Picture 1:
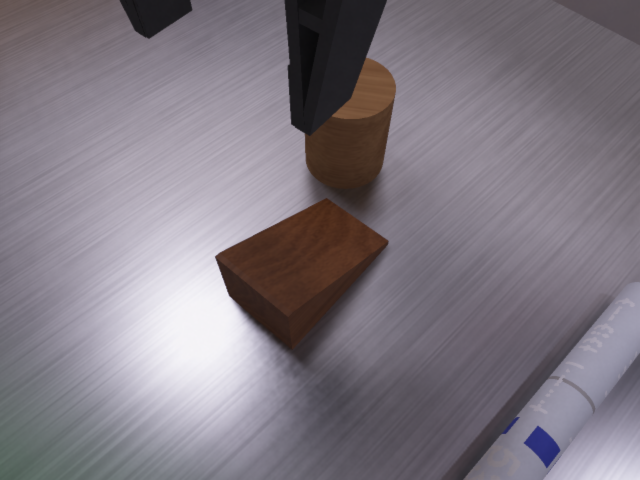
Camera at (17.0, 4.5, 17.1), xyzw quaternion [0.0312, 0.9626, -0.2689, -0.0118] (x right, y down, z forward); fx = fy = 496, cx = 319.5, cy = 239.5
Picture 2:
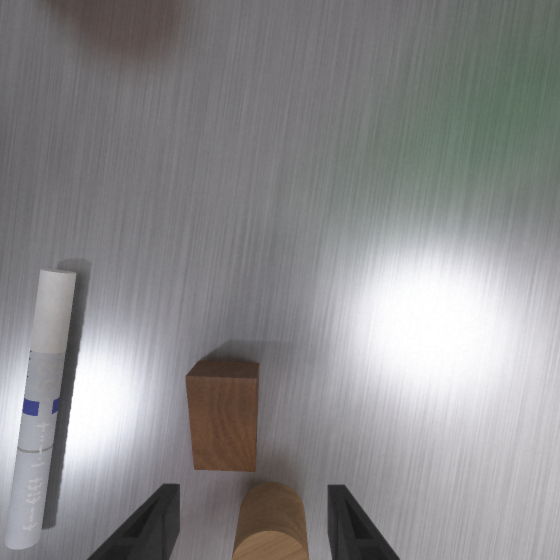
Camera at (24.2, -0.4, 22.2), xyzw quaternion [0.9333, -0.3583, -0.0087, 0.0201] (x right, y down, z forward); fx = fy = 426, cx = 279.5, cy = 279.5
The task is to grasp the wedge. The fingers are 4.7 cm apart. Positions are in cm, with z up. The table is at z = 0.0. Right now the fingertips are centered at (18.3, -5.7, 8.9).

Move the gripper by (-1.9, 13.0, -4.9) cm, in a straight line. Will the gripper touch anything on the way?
No.
